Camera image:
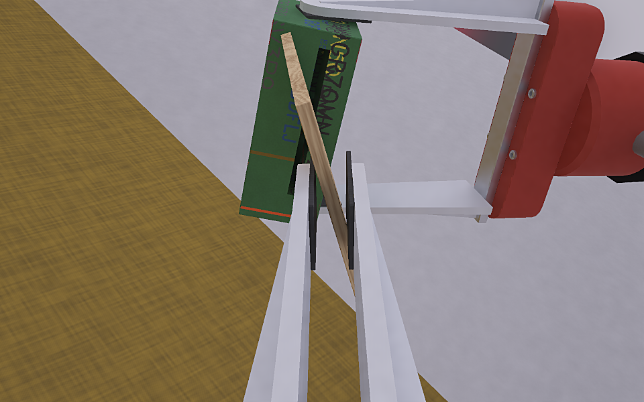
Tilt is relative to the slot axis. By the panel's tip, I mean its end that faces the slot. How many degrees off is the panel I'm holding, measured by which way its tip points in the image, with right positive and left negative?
-5°
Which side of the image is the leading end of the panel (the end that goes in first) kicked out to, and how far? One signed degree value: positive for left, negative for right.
5°
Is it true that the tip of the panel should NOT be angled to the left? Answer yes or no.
yes
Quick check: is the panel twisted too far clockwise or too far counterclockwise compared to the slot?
counterclockwise
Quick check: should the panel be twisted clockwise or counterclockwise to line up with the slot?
clockwise
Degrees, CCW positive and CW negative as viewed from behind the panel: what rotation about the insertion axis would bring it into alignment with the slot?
-28°
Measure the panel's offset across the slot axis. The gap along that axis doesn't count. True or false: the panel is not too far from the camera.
True
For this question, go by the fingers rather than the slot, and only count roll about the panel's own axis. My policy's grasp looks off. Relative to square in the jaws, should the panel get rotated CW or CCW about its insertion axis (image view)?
CW
